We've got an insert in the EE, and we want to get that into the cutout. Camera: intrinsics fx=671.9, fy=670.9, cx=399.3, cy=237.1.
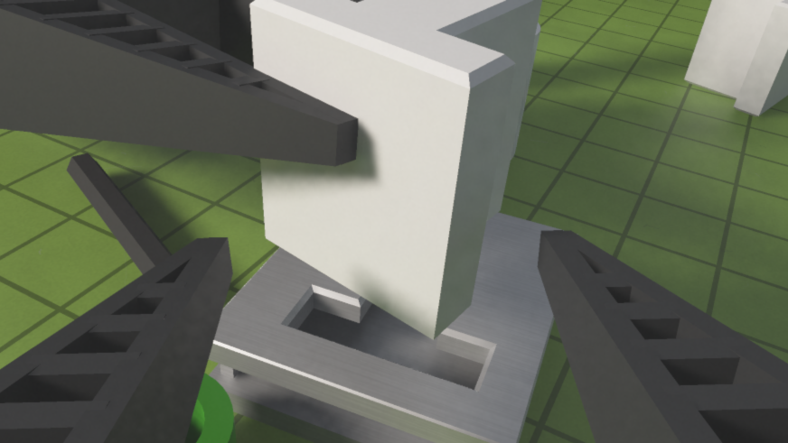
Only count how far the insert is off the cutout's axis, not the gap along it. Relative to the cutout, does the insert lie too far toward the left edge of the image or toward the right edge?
It lies too far toward the left edge.
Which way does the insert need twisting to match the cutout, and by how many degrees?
Counterclockwise, 17°
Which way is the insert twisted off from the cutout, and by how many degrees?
Clockwise, 17°
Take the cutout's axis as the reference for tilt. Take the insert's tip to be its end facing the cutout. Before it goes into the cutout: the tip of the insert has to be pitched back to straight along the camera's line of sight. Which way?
Toward the lens
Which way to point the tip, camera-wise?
Toward the camera.
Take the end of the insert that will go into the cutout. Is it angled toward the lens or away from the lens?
Away from the lens
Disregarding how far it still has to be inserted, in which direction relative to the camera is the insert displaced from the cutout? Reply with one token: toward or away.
toward
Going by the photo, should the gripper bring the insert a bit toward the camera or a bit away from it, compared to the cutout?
A bit away from the camera, 6.1 mm.
